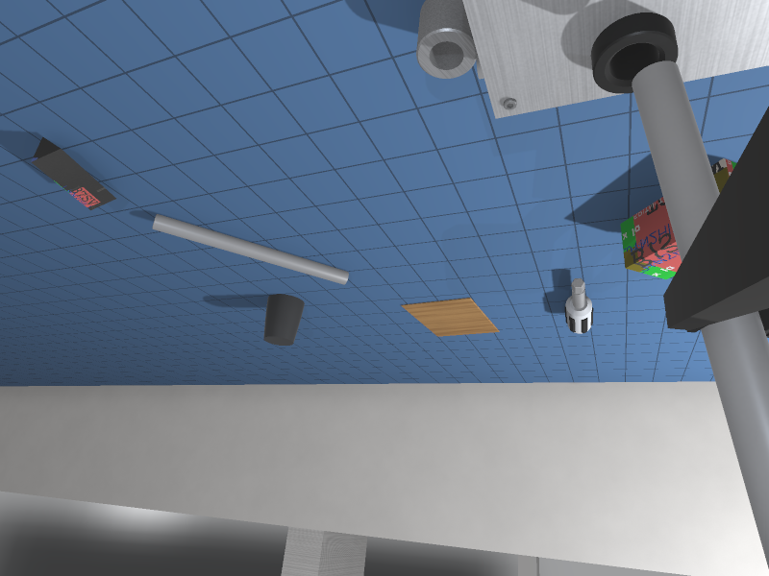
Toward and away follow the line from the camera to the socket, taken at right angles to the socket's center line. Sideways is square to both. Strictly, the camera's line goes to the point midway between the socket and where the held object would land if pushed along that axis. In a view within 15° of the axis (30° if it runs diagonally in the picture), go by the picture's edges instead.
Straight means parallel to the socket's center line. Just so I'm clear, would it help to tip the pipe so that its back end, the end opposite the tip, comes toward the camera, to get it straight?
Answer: Yes
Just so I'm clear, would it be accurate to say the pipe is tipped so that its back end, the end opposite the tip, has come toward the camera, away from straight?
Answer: No
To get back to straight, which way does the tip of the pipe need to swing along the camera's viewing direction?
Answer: Away from the camera
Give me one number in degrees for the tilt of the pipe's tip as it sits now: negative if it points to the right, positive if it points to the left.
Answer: +6°
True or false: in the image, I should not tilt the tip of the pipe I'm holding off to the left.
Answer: True
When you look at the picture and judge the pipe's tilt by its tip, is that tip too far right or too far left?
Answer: The tip is too far left.
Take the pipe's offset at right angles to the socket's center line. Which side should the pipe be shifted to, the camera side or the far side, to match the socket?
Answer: The far side, 3.9 mm.
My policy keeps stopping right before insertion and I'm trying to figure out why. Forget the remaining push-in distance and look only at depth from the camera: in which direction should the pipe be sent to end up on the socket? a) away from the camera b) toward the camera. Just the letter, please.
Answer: a
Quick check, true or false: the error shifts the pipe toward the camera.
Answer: True
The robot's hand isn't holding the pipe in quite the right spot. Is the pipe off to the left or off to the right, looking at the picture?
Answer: It's off to the right.
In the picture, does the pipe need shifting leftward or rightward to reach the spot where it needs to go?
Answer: It needs shifting leftward.
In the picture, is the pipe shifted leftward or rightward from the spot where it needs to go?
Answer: It's shifted rightward.
